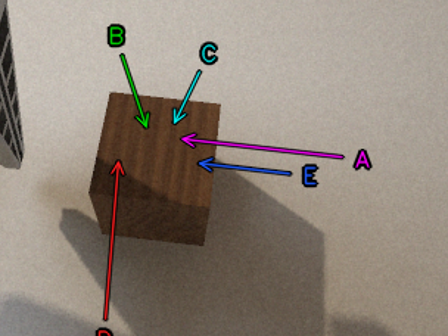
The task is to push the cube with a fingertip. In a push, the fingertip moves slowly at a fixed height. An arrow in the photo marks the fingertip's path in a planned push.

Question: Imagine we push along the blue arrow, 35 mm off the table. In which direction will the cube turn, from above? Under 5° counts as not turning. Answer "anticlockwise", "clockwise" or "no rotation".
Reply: no rotation
